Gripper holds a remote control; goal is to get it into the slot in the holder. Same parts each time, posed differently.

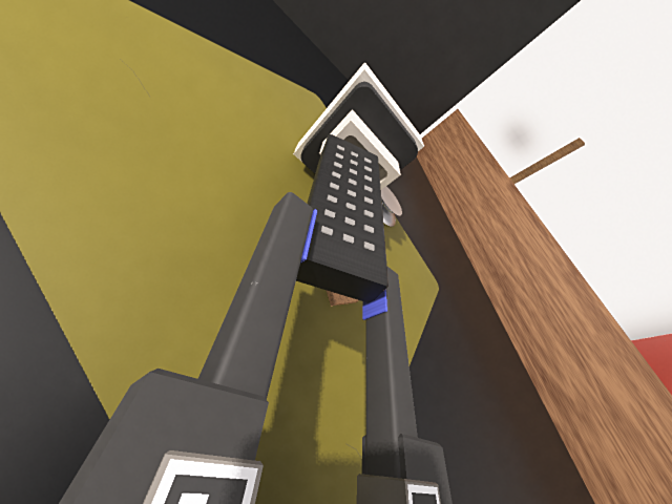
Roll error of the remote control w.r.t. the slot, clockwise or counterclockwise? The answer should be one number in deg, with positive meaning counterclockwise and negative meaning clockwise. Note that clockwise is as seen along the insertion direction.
21
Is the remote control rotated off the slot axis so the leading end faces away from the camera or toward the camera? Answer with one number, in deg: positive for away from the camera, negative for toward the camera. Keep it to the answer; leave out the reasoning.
0
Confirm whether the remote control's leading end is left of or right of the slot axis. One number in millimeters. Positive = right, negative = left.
-8.9
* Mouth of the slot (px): (360, 164)
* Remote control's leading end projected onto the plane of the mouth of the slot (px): (350, 153)
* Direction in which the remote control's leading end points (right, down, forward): [0.08, -0.73, 0.68]

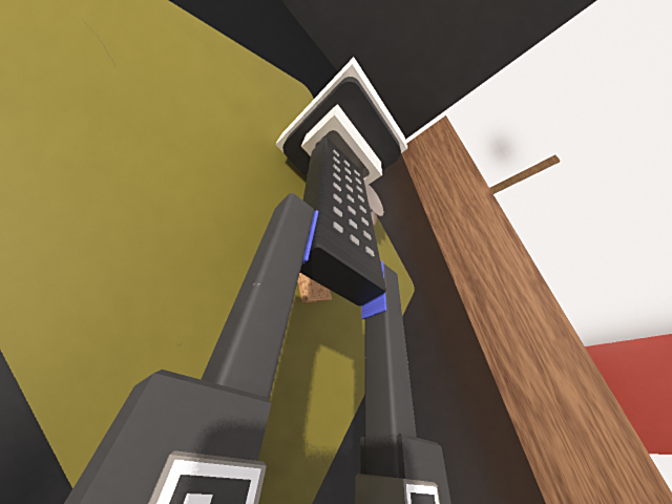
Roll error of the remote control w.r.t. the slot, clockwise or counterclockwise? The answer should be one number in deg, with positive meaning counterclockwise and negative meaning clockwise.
5
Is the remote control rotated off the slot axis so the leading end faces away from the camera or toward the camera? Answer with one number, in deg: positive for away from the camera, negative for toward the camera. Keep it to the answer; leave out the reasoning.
4
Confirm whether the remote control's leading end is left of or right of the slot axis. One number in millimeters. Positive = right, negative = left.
-3.8
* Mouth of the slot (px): (342, 161)
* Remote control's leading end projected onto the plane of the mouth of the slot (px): (337, 162)
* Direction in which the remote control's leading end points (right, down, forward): [-0.01, -0.68, 0.73]
